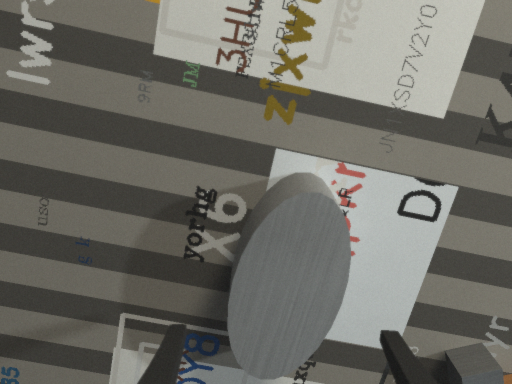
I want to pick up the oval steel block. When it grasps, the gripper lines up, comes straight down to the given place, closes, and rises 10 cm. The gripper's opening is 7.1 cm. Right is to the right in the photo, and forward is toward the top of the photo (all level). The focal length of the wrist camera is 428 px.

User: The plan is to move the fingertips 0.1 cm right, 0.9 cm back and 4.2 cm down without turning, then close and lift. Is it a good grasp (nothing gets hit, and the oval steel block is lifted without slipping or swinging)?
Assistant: Yes.

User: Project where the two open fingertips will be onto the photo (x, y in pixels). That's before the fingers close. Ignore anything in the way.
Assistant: (204, 289) and (356, 293)

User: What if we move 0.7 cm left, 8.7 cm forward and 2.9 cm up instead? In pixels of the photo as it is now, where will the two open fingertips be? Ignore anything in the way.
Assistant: (122, 94) and (419, 105)
